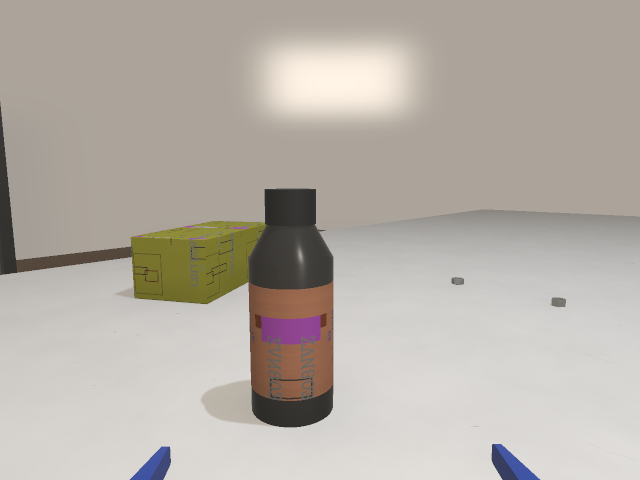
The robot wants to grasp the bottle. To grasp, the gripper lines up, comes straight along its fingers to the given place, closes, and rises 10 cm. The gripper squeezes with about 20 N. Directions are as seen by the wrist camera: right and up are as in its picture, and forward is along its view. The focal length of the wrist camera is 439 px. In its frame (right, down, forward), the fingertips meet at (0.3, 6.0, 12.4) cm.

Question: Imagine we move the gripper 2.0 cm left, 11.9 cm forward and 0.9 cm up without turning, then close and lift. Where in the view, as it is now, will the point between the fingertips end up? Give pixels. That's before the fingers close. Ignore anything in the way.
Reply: (290, 332)

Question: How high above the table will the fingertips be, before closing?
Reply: 4.6 cm

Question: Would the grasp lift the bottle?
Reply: Yes

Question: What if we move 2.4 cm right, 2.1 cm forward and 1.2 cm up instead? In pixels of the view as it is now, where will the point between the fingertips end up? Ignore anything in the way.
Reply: (403, 387)

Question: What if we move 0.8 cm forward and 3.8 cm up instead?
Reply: (331, 315)

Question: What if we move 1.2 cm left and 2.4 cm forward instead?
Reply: (293, 418)

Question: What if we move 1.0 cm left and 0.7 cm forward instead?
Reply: (296, 441)

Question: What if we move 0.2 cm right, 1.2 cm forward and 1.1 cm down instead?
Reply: (338, 468)

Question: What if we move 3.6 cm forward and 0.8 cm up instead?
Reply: (329, 383)
